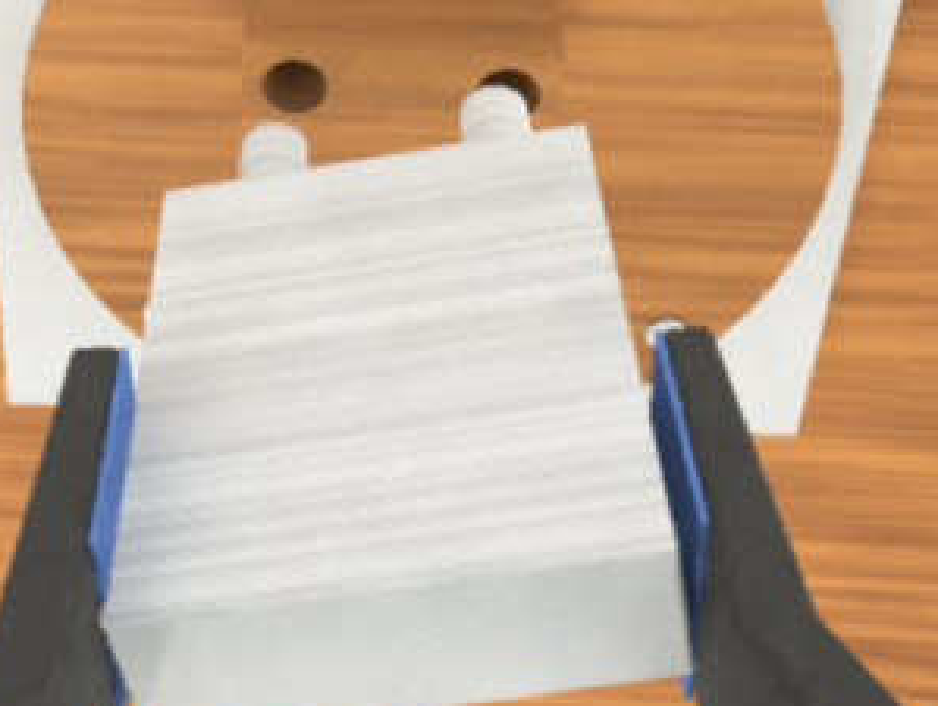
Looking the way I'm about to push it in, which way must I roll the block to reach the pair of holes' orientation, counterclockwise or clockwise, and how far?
Clockwise, 14°.

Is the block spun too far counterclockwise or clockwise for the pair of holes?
Counterclockwise

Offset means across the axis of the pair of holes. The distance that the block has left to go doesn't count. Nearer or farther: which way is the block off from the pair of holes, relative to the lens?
Nearer

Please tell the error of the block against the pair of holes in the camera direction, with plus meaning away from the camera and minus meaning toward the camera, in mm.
-1 mm

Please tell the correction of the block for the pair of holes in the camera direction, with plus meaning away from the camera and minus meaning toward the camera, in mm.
+1 mm

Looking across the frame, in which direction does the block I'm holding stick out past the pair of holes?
To the left.

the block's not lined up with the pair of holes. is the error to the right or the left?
to the left

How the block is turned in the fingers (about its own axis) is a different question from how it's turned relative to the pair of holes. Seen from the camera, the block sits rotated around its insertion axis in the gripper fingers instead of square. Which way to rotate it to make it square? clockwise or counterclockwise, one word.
clockwise
